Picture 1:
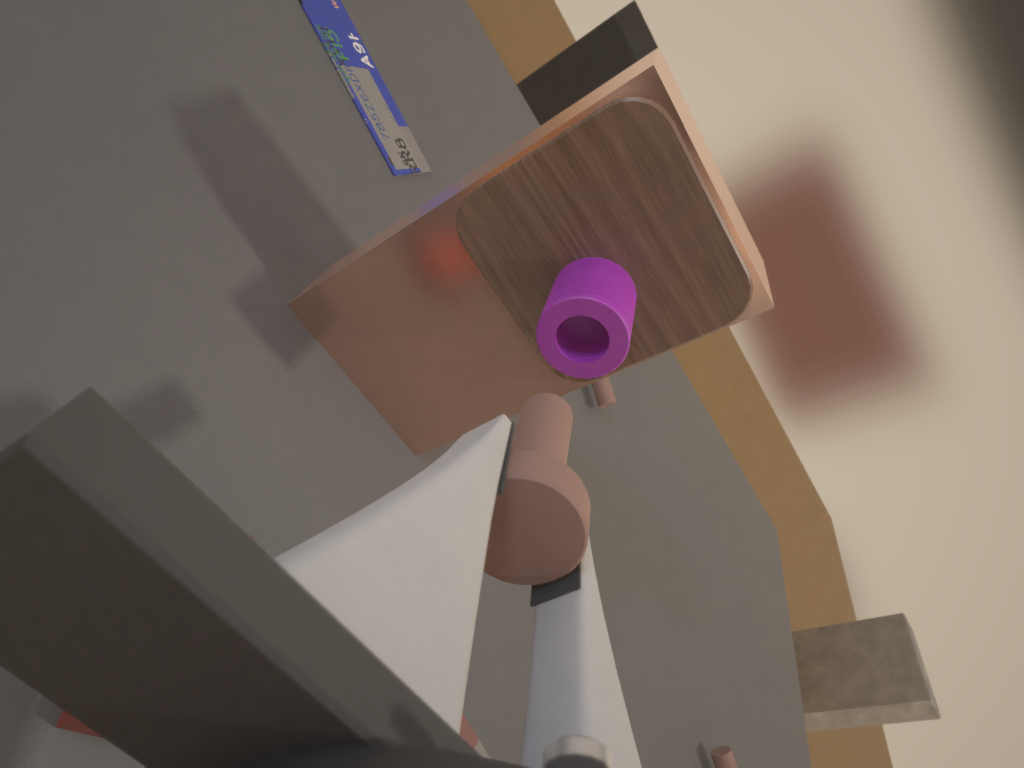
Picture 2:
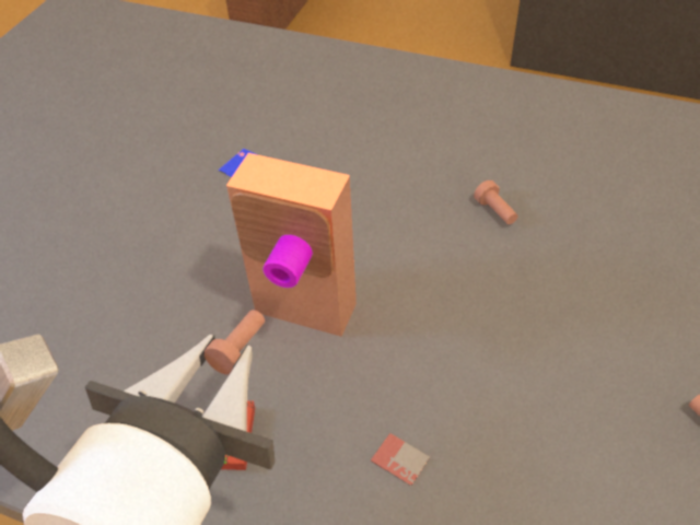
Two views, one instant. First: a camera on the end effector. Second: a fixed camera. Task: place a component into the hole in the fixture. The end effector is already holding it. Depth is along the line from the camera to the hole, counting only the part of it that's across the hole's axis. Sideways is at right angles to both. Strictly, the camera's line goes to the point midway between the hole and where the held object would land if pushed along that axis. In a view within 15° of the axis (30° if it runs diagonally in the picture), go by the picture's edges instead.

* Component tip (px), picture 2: (256, 317)
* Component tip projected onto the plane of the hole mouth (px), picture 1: (570, 339)
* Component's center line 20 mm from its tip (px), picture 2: (239, 337)
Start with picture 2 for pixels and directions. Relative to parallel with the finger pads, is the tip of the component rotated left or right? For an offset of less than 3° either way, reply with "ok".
Right
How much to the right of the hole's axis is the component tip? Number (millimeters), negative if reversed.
0
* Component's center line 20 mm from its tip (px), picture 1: (536, 463)
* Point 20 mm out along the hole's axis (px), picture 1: (570, 381)
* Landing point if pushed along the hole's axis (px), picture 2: (278, 277)
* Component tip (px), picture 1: (546, 416)
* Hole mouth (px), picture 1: (582, 339)
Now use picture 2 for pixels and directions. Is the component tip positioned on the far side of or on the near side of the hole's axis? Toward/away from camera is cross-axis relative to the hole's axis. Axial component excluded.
Far side
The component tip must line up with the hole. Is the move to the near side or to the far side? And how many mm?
3 mm to the near side
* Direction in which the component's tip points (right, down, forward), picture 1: [0.15, -0.40, 0.90]
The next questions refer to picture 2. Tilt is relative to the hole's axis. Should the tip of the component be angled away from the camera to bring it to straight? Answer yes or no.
no
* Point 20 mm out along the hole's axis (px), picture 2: (267, 298)
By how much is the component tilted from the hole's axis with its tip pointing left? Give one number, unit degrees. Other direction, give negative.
-10
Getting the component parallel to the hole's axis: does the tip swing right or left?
Left
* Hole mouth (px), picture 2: (280, 275)
